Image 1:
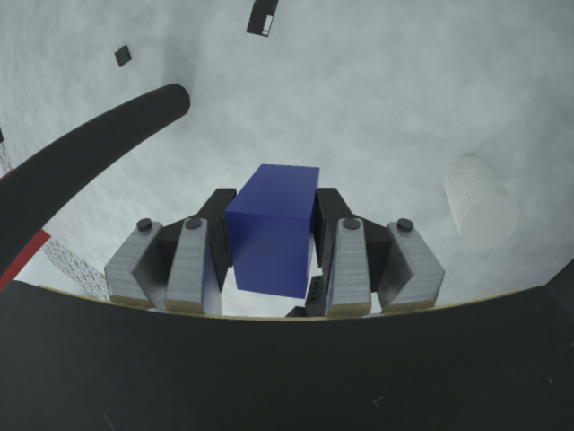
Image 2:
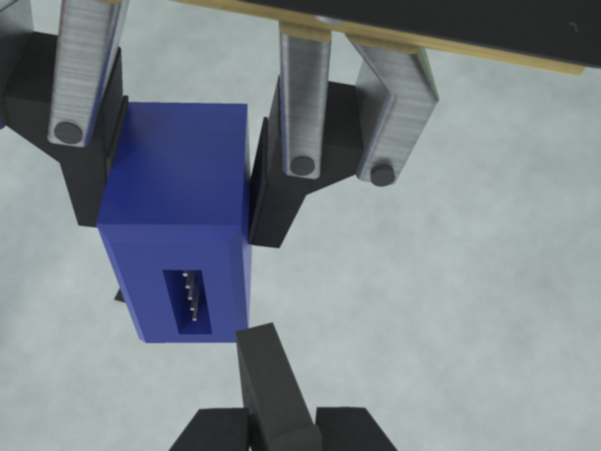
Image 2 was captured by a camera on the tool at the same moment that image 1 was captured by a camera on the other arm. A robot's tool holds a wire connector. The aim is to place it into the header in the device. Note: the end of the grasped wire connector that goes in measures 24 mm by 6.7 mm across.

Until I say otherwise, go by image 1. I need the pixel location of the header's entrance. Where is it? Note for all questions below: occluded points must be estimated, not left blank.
[285, 259]
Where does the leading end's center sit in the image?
[315, 288]
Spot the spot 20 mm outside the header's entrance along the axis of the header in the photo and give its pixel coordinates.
[285, 291]
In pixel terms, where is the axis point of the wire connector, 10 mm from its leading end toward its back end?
[319, 305]
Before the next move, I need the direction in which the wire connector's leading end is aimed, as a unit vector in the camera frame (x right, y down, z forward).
[-0.24, -0.94, -0.23]
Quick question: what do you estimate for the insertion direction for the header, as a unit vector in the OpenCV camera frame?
[0.00, -0.86, -0.51]
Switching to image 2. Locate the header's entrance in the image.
[189, 304]
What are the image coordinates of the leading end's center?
[257, 370]
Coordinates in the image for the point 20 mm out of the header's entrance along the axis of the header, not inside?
[178, 401]
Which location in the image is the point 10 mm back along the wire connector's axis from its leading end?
[272, 415]
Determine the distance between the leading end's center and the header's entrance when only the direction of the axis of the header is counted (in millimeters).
14.6
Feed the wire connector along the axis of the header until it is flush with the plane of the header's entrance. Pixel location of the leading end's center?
[259, 302]
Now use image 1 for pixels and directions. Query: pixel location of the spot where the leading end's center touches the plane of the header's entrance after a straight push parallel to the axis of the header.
[317, 264]
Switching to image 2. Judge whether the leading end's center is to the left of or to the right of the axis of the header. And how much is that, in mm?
13.7 mm right
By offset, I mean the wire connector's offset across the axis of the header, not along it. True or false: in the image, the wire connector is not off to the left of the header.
True
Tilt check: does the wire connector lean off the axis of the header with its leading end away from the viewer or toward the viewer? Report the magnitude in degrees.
16° away
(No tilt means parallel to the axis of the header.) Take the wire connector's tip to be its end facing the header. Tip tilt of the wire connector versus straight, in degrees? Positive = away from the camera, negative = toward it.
+16°
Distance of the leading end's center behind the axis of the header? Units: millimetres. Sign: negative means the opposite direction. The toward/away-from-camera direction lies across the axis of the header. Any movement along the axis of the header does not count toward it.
-2.4
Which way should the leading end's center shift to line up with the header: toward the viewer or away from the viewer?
away
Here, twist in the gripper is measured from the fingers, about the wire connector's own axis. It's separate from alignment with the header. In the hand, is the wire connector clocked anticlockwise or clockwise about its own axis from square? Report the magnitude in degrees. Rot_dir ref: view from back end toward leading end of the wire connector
2° anticlockwise
